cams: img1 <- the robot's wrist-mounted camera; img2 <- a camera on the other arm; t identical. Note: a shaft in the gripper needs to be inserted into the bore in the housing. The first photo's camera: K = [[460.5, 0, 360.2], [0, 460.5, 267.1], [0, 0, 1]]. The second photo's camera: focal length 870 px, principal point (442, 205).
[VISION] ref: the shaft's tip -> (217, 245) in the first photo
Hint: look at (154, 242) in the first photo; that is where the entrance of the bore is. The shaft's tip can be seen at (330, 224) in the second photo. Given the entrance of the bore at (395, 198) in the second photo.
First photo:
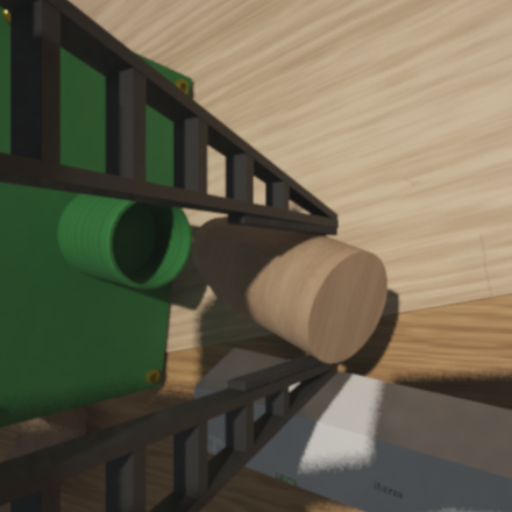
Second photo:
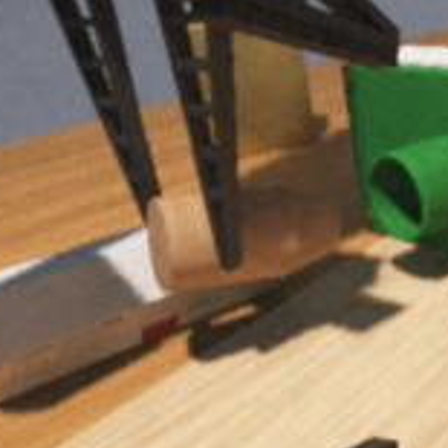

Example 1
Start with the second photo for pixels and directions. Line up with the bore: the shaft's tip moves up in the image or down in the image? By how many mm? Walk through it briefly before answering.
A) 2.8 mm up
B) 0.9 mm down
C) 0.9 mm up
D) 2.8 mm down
Tip at (330, 224), bore at (395, 198)
Gap along the axis ≈ 29.0 mm
Pushed straight in, it lands at (399, 199)
Its miss has a component of 2.5 px down in the image
Scale that way ≈ 2.87 px/mm
Offset = 2.5 / 2.87 = 0.9 mm
=> C

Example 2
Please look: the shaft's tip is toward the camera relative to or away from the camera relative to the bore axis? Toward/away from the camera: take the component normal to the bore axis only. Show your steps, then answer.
The second photo: tip at (330, 224), bore at (395, 198)
The first photo: tip at (217, 245), bore at (154, 242)
Let g be the gap along the axis, d the offset away from the second photo's camera, and s the offset downward in the second photo
s ≈ 0.9 mm
In the second photo it looks 23.0 mm out along the axis: 0.83 g + 0.55 d = 23.0
In the first photo it looks -2.3 mm across the axis (down is positive): 0.9 d - 0.44 s = -2.3
Solving: g = 29.1 mm, d = -2.1 mm
=> toward

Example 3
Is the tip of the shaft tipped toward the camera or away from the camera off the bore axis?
toward

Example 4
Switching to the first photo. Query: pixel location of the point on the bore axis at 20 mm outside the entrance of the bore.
(195, 249)

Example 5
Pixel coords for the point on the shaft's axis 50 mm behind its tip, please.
(335, 300)

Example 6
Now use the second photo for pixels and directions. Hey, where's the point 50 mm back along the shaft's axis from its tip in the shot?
(175, 244)

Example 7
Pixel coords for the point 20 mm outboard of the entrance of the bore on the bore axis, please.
(348, 215)

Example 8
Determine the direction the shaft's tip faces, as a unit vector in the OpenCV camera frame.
[0.86, -0.11, 0.50]

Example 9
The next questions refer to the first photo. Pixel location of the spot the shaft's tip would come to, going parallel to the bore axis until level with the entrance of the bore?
(154, 235)

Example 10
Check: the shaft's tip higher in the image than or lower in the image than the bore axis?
higher
